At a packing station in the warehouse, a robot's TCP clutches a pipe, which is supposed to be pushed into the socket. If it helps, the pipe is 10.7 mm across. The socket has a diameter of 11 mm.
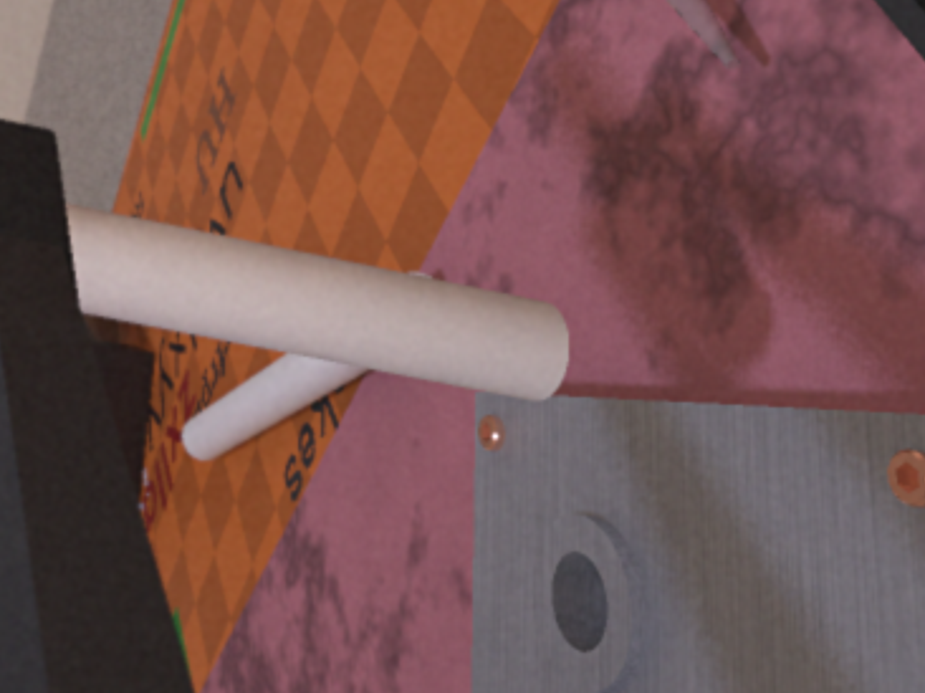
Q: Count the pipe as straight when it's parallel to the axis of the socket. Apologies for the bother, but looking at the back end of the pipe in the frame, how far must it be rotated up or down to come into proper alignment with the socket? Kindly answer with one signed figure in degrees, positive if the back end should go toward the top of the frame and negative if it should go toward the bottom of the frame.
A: -3°

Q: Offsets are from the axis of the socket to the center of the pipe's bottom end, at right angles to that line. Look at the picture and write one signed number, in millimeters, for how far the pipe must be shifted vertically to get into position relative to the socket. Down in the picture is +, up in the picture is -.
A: +26 mm

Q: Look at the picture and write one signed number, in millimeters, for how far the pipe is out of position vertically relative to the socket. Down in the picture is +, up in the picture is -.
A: -26 mm

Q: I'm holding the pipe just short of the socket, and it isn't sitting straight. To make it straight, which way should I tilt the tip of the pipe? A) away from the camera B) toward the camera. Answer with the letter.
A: B

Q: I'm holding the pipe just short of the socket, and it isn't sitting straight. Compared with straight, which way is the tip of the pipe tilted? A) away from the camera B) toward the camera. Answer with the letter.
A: A

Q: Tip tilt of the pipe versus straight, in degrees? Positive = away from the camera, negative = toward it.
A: +3°

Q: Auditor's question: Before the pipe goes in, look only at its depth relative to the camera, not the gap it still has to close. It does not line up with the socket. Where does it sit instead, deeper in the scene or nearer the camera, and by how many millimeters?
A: Nearer the camera, 20 mm

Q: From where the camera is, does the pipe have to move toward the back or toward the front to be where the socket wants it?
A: back
